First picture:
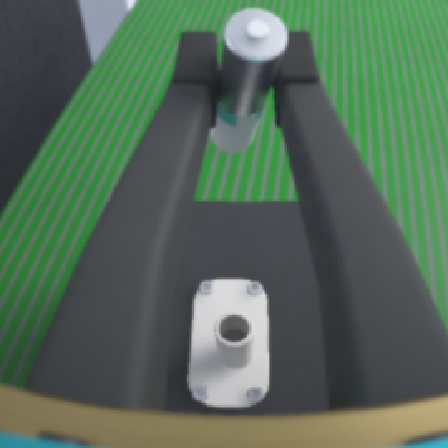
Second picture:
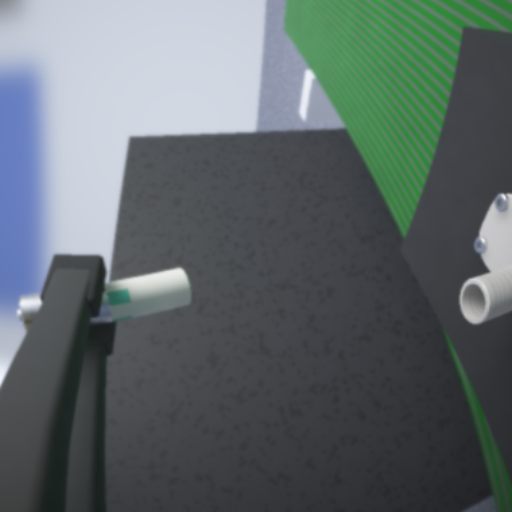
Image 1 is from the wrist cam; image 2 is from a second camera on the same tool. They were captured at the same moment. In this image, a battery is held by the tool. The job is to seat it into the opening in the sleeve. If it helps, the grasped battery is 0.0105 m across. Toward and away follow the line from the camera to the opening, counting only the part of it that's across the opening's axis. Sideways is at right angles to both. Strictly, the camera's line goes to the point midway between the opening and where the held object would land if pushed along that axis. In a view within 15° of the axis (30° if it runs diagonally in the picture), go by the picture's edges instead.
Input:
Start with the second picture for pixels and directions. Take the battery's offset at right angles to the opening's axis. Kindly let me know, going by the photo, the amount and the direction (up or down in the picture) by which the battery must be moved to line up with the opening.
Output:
Down, 18 mm
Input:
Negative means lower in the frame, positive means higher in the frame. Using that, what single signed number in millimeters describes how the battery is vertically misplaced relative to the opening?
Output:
+18 mm
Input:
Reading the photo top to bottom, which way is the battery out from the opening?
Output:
Toward the top
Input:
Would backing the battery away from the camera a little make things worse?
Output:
Yes
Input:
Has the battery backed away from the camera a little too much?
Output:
Yes
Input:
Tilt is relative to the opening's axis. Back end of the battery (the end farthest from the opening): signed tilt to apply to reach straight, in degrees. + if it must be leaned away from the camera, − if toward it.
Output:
17.8°
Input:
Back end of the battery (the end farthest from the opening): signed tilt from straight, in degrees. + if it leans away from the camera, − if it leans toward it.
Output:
-17.8°
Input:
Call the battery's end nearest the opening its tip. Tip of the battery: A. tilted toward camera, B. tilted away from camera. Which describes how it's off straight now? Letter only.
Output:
B
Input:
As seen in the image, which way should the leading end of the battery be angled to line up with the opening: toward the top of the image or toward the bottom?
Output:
bottom
